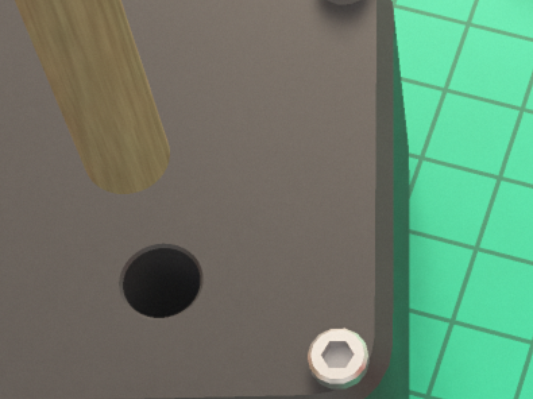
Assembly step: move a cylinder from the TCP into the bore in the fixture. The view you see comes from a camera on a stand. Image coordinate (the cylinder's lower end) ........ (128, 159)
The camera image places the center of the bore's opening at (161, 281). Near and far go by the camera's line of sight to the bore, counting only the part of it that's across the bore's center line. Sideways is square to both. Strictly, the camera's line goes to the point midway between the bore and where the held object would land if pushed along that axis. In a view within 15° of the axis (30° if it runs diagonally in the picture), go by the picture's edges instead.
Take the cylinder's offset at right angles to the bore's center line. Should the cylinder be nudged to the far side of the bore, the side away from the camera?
Yes

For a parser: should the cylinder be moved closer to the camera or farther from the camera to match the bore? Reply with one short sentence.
It should be moved farther from the camera.
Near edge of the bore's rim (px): (173, 314)
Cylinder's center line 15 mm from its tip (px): (96, 74)
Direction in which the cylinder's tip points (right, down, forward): [-0.01, 0.40, 0.92]
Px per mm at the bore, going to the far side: 8.4
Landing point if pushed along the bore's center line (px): (184, 310)
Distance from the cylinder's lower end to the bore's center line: 4.3 mm
